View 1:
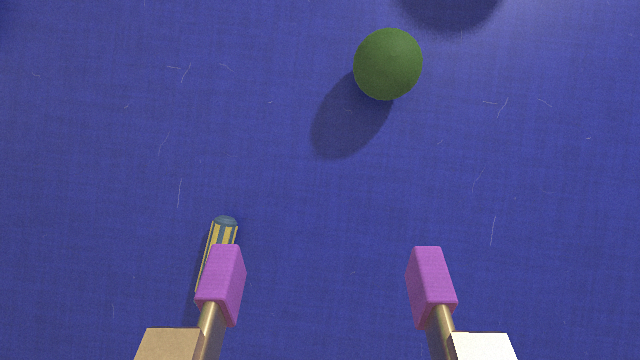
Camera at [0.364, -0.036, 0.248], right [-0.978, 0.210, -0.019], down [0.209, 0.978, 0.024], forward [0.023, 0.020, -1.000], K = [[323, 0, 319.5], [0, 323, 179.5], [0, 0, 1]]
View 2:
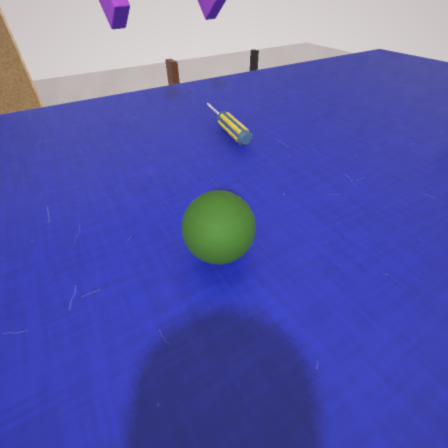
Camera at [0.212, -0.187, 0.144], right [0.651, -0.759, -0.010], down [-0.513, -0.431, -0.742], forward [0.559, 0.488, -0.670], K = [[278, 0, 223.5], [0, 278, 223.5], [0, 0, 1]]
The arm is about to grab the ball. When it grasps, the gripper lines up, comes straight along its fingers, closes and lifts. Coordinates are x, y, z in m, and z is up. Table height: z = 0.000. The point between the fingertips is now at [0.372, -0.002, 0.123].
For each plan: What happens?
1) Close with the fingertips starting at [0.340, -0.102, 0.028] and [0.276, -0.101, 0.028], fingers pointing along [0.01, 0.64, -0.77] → It's held firmly, and lifts cleanly.
